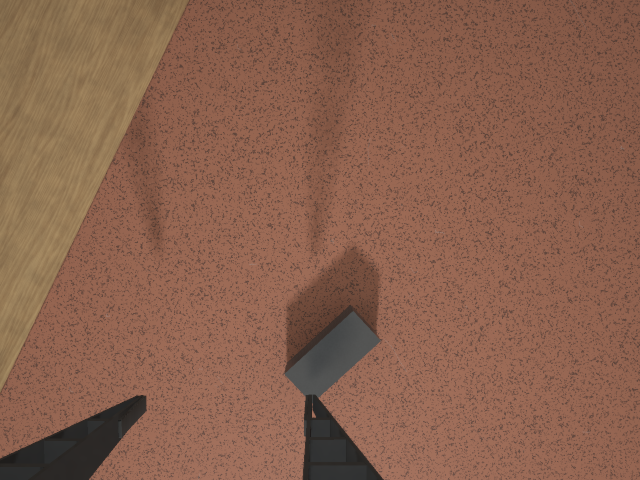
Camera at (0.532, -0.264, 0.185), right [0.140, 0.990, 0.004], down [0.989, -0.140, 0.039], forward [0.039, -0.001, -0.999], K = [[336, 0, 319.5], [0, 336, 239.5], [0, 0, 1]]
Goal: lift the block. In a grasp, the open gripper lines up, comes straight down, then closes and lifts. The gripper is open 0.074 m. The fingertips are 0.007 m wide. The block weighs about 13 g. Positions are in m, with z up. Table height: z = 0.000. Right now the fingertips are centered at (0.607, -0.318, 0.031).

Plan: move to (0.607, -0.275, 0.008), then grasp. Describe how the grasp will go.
It's held firmly, and lifts cleanly.

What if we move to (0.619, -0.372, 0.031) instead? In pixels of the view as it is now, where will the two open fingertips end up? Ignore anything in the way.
(35, 443) and (193, 442)

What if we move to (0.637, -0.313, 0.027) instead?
(171, 458) and (325, 457)

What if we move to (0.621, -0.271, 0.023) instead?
(253, 407) and (404, 407)
